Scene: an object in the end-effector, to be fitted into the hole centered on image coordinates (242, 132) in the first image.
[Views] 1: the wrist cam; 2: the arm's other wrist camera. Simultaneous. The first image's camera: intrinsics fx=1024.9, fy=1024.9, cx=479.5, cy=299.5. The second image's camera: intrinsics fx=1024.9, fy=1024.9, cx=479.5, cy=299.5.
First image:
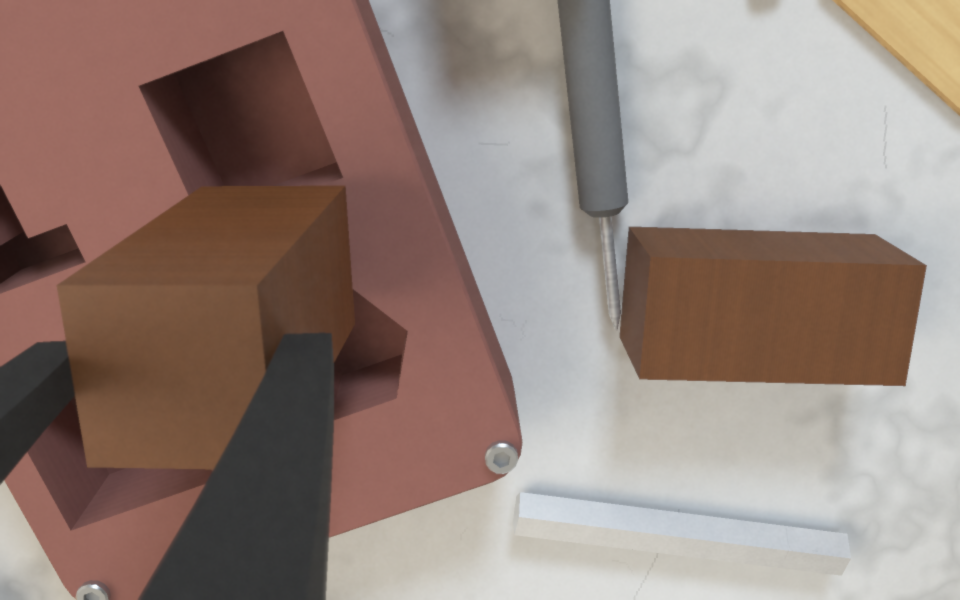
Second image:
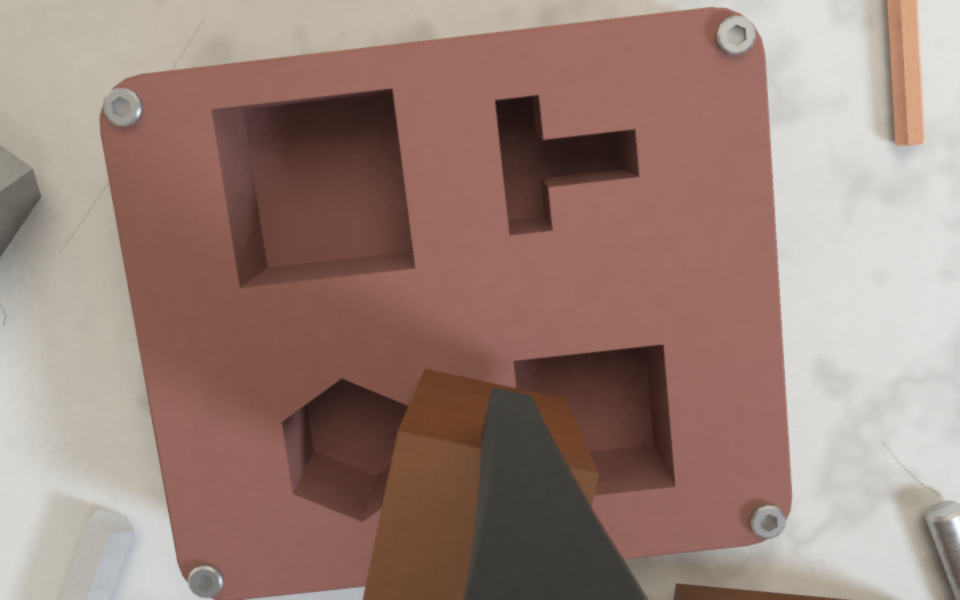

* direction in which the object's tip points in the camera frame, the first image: [0.08, -0.33, 0.94]
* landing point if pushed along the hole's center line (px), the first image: [288, 242]
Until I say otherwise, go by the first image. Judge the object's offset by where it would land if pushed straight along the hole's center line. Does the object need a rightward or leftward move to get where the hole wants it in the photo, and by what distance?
Leftward, 7.2 mm
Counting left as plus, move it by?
7.2 mm
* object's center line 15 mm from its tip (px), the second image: [479, 473]
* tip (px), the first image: [279, 256]
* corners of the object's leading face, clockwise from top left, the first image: [201, 186], [345, 185], [355, 323], [217, 323]
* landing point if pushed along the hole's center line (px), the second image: [480, 435]
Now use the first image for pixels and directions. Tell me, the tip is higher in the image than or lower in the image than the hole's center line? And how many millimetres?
lower, 20.9 mm
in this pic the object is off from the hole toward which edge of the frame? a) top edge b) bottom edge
b
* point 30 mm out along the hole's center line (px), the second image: [615, 480]
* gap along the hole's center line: 10.2 mm
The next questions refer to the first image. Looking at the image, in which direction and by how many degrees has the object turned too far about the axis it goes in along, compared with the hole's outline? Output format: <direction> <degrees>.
clockwise 18.6
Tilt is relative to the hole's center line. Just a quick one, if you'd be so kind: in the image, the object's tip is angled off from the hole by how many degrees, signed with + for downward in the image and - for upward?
-1.8°
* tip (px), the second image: [480, 453]
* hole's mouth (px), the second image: [595, 424]
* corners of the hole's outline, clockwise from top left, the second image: [513, 360], [663, 344], [675, 486], [529, 502]
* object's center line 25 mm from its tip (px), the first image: [238, 302]
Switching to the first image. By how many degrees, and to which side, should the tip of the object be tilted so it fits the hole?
6.0° to the left
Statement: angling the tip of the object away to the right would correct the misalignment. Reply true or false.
false
